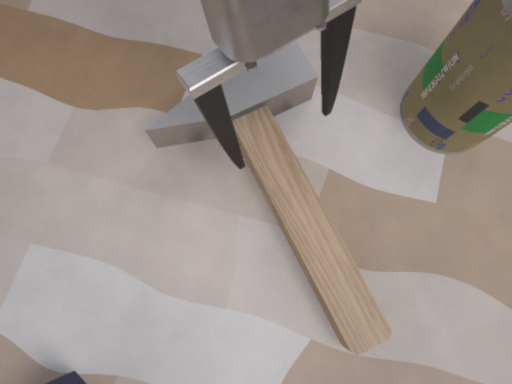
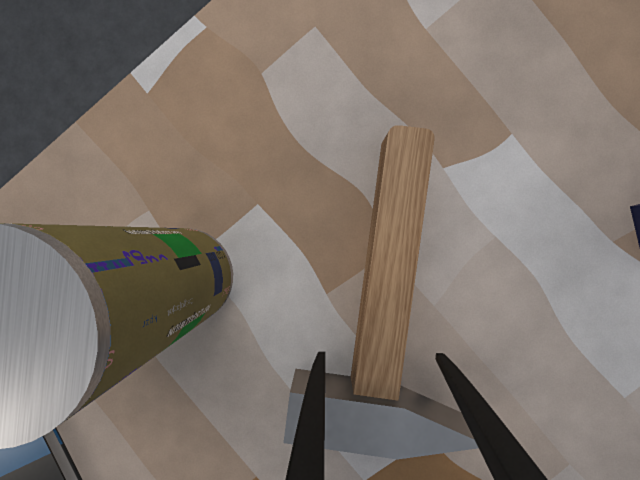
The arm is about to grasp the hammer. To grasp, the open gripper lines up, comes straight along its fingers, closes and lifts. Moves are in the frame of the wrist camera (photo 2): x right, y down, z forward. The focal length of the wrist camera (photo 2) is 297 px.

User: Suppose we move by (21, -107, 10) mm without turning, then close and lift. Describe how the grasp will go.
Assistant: The fingers miss it, and close on air.
